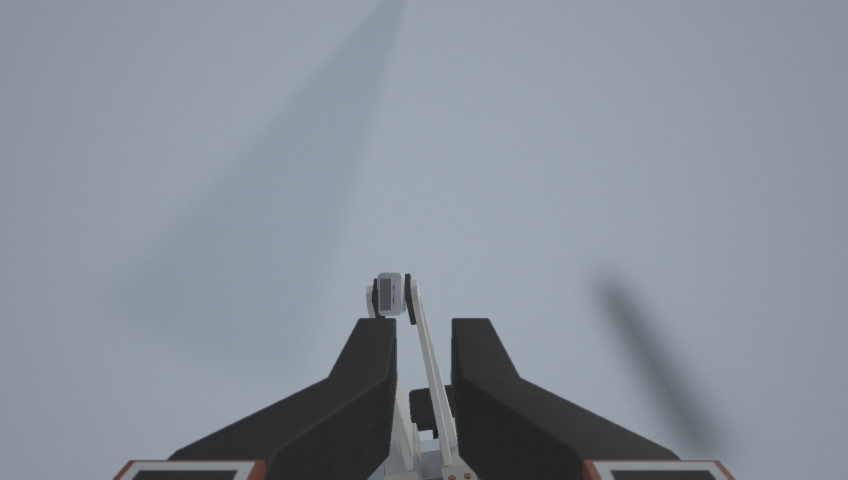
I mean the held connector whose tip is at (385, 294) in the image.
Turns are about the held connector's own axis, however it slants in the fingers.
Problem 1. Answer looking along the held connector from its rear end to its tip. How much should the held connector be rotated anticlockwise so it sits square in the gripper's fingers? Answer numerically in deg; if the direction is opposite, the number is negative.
-7
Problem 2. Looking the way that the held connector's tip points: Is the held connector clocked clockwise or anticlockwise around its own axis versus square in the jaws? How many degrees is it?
7° anticlockwise
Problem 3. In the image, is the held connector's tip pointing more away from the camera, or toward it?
Toward
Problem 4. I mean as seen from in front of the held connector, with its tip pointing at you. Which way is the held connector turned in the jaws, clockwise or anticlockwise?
Clockwise
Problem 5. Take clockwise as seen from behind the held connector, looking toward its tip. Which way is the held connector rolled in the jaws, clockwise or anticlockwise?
Anticlockwise
